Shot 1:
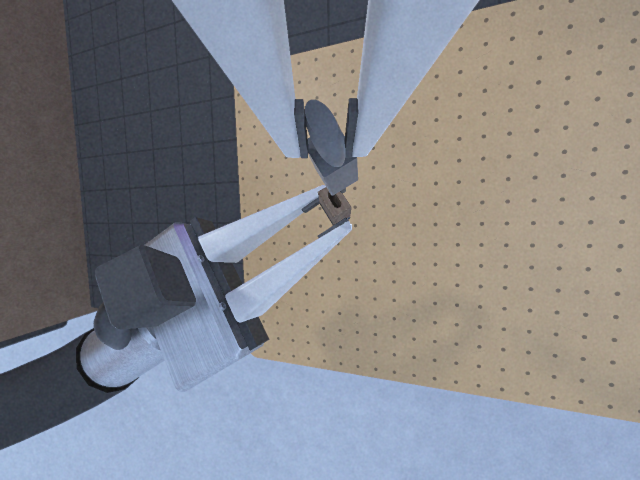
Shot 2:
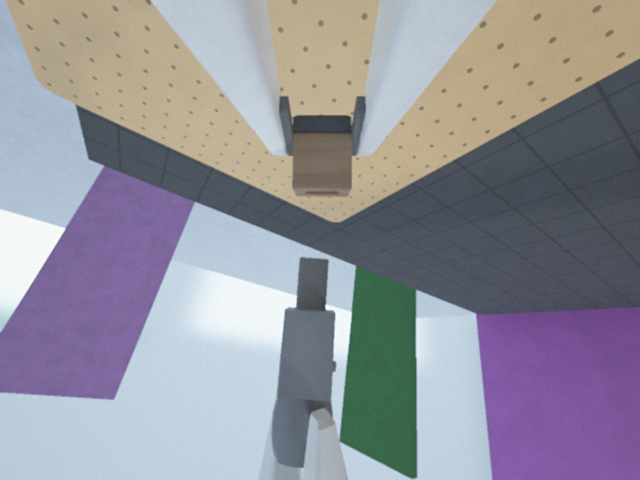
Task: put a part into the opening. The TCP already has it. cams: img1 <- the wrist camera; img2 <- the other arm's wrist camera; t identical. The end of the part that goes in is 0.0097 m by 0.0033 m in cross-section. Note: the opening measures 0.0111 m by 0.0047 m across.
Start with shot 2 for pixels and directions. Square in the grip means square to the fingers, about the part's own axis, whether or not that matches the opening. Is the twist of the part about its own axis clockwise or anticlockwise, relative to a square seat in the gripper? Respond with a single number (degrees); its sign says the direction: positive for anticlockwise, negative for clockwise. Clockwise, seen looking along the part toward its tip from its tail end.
30

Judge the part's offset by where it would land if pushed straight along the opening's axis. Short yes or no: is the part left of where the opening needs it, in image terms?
Yes

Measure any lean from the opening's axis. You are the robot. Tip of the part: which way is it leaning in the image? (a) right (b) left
a

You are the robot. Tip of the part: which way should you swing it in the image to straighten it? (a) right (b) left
b

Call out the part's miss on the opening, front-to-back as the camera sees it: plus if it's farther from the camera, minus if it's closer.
+2.1 mm

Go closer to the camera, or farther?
Closer.

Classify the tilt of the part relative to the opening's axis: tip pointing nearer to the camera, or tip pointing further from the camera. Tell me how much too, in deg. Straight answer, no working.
8° further

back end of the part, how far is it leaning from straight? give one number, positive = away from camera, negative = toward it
-8°
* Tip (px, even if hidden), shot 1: (339, 184)
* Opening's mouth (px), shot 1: (334, 199)
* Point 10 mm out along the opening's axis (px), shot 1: (333, 192)
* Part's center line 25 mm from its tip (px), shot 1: (334, 165)
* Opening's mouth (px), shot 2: (321, 193)
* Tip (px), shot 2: (314, 258)
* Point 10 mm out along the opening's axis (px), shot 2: (321, 223)
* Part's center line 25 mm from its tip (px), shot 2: (308, 338)
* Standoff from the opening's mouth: 21.3 mm
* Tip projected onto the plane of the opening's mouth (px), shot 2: (314, 194)
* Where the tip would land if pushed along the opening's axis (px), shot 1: (339, 200)

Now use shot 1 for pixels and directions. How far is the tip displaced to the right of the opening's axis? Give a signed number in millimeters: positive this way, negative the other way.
3.0
